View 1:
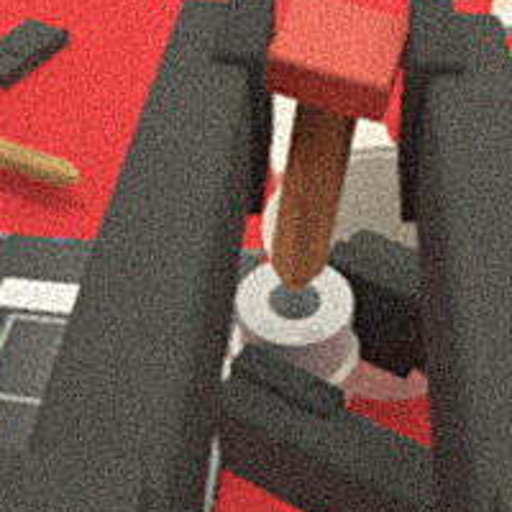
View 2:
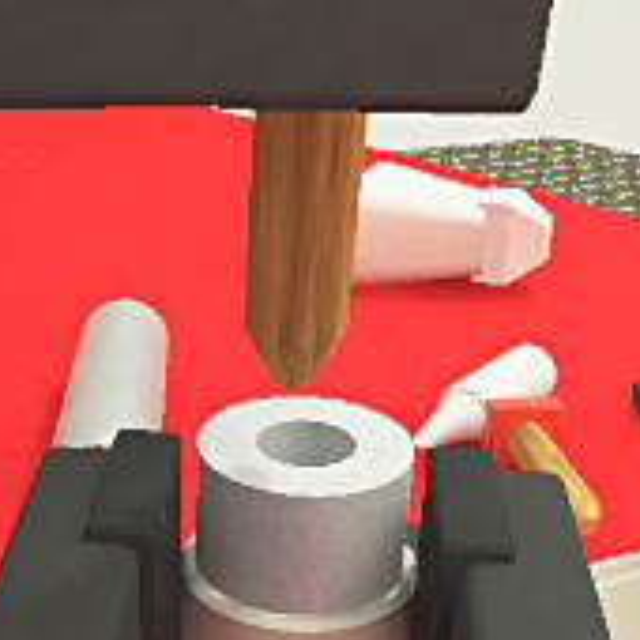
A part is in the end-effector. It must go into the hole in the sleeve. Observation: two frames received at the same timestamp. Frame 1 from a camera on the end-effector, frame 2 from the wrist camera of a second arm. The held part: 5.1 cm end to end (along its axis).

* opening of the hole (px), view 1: (294, 300)
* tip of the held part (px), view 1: (293, 281)
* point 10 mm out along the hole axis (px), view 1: (294, 260)
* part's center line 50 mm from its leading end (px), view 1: (340, 42)
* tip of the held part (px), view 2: (290, 375)
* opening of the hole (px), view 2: (306, 442)
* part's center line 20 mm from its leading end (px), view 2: (306, 167)
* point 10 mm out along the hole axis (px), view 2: (312, 342)
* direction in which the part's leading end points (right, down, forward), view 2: [-0.09, 0.82, 0.56]
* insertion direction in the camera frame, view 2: [-0.06, 0.89, 0.45]
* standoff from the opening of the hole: 7 mm
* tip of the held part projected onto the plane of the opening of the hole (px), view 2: (286, 446)
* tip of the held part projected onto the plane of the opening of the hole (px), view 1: (293, 308)

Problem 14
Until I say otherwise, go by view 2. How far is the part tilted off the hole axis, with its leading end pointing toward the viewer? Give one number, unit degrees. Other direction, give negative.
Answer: -7

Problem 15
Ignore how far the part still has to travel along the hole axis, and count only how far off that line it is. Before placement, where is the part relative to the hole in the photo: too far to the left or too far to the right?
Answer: It's too far to the left.

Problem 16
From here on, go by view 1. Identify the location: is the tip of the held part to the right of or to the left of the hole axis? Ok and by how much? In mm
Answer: 0 mm

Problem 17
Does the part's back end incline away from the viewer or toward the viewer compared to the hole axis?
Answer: toward

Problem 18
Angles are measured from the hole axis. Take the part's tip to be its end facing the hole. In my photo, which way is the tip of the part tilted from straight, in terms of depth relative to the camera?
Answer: Away from the camera
